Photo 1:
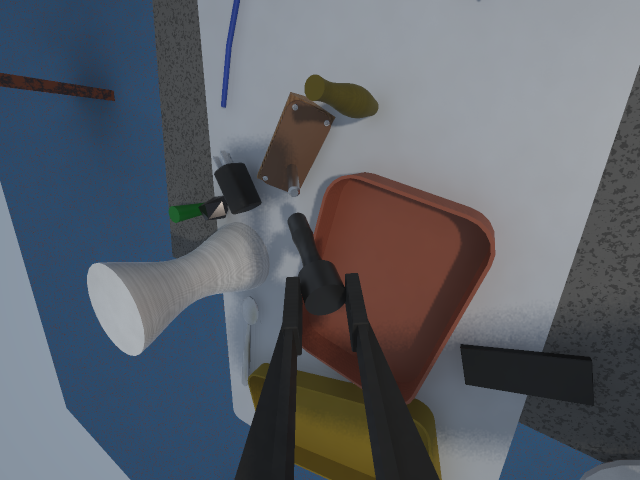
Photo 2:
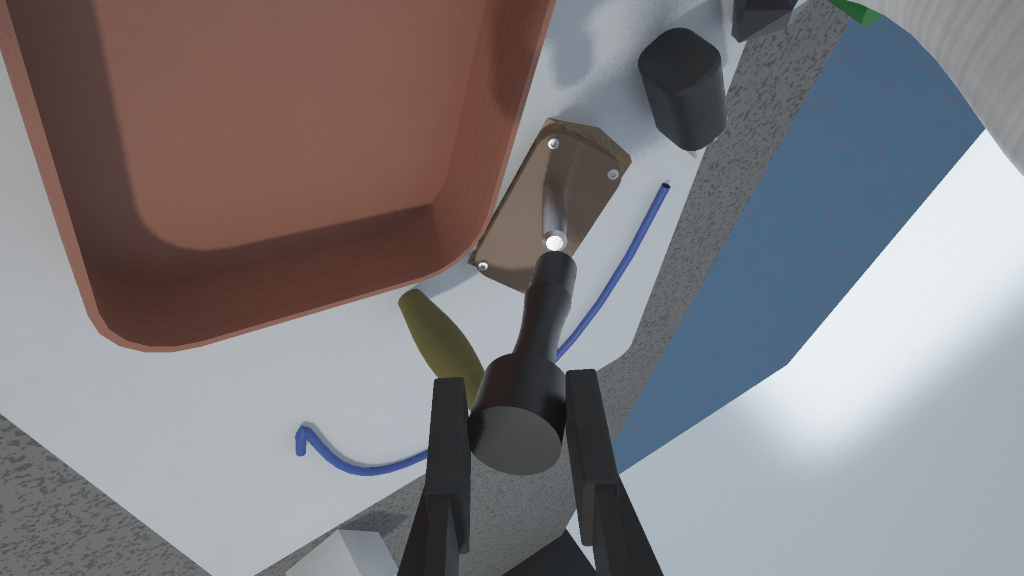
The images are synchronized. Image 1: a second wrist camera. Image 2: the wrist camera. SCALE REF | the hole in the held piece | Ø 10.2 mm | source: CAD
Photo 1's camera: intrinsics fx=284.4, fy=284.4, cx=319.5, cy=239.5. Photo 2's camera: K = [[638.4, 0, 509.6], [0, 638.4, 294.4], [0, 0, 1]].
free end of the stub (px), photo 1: (294, 192)
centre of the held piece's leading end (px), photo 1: (296, 220)
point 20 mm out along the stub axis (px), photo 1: (295, 206)
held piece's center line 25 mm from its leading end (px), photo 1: (304, 241)
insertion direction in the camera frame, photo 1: [-0.12, -0.61, 0.78]
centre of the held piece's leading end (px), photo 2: (556, 268)
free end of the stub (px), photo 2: (554, 243)
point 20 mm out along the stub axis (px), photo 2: (555, 271)
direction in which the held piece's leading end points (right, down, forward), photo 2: [0.19, -0.56, 0.81]
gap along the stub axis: 29.0 mm
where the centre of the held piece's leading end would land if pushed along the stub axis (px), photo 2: (555, 226)
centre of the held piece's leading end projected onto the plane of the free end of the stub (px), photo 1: (294, 200)
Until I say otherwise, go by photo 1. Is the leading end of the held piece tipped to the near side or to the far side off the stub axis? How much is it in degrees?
0 deg
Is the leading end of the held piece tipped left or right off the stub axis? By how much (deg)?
8 deg left
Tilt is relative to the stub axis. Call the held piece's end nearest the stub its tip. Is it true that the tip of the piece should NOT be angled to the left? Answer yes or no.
yes
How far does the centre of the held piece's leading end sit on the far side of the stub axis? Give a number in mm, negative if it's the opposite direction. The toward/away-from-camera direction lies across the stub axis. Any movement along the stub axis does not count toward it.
6.8
